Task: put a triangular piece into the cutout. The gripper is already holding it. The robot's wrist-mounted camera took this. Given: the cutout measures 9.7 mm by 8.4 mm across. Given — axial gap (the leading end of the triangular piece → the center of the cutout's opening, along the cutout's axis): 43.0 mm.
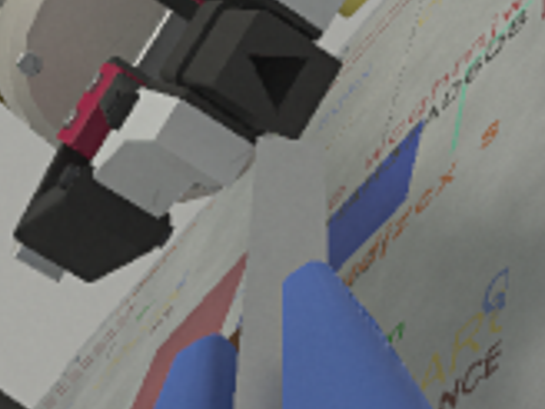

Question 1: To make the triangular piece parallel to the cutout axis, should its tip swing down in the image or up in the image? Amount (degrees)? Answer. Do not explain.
down, 20°

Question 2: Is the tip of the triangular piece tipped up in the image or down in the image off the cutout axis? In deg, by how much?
up, 20°

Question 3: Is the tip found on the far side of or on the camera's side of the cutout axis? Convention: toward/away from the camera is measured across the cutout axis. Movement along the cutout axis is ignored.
camera's side

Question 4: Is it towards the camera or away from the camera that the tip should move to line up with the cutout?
away

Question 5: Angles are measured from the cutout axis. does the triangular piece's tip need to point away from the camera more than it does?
no

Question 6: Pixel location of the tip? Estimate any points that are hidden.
(288, 157)

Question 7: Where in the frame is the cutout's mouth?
(278, 74)

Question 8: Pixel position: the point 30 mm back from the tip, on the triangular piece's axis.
(285, 274)

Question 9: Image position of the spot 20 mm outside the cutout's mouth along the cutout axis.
(320, 82)

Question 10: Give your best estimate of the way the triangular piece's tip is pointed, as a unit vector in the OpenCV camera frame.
[0.00, -0.25, 0.97]

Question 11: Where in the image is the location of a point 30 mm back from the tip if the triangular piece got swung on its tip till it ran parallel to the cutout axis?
(378, 189)

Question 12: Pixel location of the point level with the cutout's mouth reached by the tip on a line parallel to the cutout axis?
(204, 126)
